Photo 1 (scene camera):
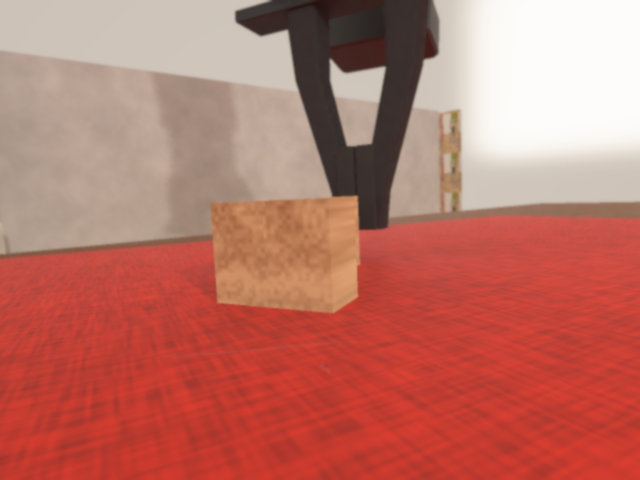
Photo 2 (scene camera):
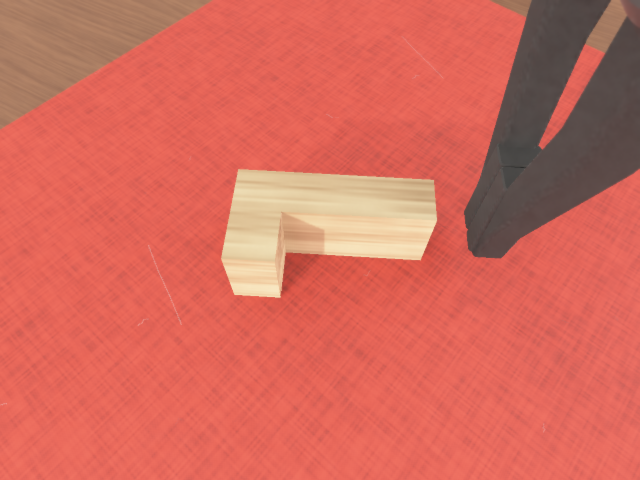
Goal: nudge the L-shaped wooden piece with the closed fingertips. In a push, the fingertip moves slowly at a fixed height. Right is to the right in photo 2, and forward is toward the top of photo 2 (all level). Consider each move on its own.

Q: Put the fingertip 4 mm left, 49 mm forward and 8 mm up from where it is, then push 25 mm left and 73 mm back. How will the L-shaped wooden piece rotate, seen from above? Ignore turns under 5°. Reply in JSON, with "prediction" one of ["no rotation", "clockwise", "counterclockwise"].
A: {"prediction": "clockwise"}

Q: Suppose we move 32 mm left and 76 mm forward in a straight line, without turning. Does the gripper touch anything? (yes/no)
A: no

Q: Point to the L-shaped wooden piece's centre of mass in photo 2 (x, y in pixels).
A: (317, 224)

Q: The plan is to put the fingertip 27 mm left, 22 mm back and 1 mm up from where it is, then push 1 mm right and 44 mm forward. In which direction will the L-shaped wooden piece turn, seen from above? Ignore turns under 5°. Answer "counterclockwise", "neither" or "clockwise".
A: counterclockwise

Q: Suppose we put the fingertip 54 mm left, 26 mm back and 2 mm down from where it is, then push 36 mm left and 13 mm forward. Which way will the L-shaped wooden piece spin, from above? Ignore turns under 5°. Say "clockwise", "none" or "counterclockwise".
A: clockwise

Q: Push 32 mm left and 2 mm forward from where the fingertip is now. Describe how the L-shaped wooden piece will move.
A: It slides along with almost no turn.

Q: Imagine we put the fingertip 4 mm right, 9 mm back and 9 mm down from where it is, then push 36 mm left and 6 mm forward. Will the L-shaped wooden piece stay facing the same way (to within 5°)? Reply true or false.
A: true

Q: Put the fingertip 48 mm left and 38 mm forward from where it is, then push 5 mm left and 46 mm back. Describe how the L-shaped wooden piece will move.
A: It slides, and turns clockwise by about 45° (seen from above).

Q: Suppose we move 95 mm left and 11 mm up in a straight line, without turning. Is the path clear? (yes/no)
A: no

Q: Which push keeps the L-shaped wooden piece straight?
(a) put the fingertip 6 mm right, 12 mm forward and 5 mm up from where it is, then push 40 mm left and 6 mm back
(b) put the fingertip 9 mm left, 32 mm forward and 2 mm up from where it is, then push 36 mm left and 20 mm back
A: (a)

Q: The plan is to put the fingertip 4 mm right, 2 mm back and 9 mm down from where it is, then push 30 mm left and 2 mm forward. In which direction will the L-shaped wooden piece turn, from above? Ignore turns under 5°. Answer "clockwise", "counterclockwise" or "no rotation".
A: no rotation

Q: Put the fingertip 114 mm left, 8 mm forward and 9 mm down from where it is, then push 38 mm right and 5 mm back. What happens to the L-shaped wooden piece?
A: It slides along with almost no turn.

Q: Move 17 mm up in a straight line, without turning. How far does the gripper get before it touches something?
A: All the way
